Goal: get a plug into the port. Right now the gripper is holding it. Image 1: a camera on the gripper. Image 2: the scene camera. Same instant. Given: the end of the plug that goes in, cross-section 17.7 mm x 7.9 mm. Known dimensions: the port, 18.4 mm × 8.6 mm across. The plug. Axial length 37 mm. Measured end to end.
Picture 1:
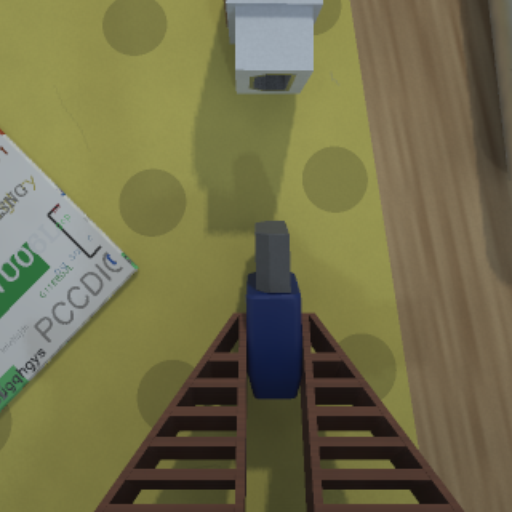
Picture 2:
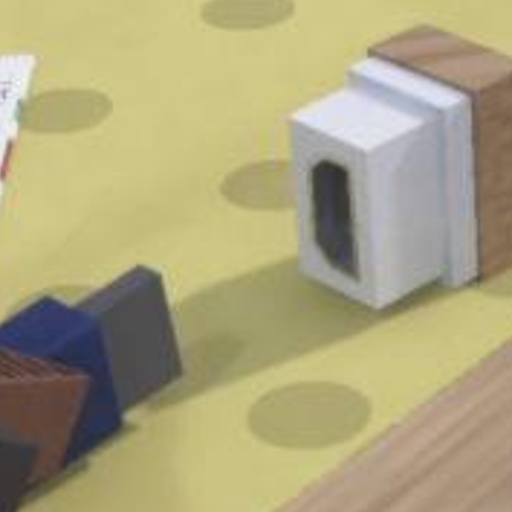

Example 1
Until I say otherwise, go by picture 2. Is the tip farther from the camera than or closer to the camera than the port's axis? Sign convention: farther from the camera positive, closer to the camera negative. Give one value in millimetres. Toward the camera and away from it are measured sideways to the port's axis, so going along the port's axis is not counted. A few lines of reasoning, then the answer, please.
Picture 2: tip at (155, 315), port at (332, 213)
Picture 1: tip at (271, 226), port at (270, 83)
Let g be the gap along the axis, d the offset away from picture 2's camera, and s the offset downward in picture 2
s ≈ 1.5 mm
In picture 2 it looks 29.6 mm out along the axis: 0.82 g + 0.57 d = 29.6
In picture 1 it looks -0.1 mm across the axis (right is positive): -0.84 d + 0.54 s = -0.1
Solving: g = 35.3 mm, d = 1.1 mm
Answer: 1.1

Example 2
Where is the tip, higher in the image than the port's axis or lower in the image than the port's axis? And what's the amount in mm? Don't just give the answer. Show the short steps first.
Tip at (155, 315), port at (332, 213)
Gap along the axis ≈ 35.4 mm
Pushed straight in, it lands at (333, 224)
Its miss has a component of 10.1 px down in the image
Scale that way ≈ 6.56 px/mm
Offset = 10.1 / 6.56 = 1.5 mm
Answer: Lower, 1.5 mm

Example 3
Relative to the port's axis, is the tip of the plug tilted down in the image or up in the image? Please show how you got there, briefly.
Tip at (155, 315)
10 mm back along its center line: (104, 348)
If it were straight, that would be at (102, 342)
The difference has a component of 6.6 px down in the image
At about 7.01 px/mm, that's 6.6 / 7.01 = 0.9 mm
Its tail end leans asin(0.9 / 10) = 5° that way, so its tip points up in the image
Answer: Up

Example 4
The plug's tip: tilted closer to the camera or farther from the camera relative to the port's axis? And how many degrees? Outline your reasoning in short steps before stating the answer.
Tip at (155, 315)
10 mm back along its center line: (104, 348)
If it were straight, that would be at (102, 342)
The difference has a component of 1.3 px farther from the camera
At about 3.44 px/mm, that's 1.3 / 3.44 = 0.4 mm
Its tail end leans asin(0.4 / 10) = 2° that way, so its tip points closer to the camera
Answer: Closer, 2 degrees

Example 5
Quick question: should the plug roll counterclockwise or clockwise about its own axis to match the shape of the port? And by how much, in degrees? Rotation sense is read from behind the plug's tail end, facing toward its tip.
Clockwise, 2 degrees
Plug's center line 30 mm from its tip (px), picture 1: (273, 350)
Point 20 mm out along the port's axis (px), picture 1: (271, 163)
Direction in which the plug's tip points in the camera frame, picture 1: [-0.02, -1.00, 0.02]
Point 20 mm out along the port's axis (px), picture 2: (234, 263)
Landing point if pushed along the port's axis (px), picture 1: (270, 84)

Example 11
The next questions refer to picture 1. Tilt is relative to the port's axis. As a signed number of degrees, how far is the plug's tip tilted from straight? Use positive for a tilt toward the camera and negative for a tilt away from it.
+6°
